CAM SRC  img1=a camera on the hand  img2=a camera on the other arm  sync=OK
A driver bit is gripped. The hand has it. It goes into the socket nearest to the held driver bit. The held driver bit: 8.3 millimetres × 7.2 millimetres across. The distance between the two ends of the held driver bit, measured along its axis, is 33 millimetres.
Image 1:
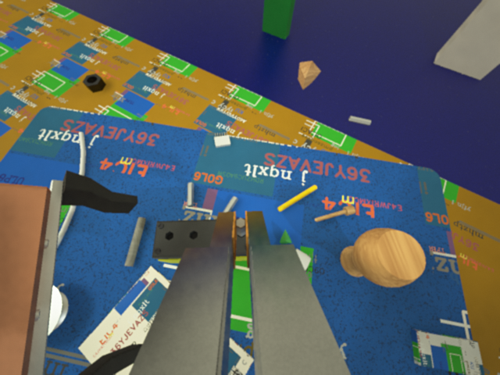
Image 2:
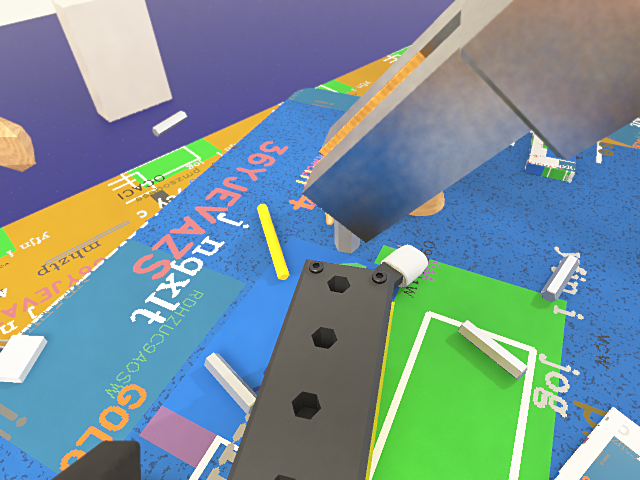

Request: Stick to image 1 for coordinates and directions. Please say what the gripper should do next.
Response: Move the driver bit 2.6 mm up in the image. Then guide it straight in.
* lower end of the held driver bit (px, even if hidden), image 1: (241, 232)
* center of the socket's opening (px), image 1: (241, 233)
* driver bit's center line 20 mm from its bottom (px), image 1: (241, 226)
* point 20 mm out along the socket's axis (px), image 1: (241, 228)
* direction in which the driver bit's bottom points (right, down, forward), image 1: [-0.02, 0.40, 0.92]
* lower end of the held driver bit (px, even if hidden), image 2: (346, 245)
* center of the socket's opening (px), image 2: (338, 284)
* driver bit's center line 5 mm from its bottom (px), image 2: (347, 234)
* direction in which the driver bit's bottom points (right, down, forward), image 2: [0.03, 0.72, 0.69]
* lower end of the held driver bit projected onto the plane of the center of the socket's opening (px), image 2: (346, 284)
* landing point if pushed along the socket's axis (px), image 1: (241, 236)
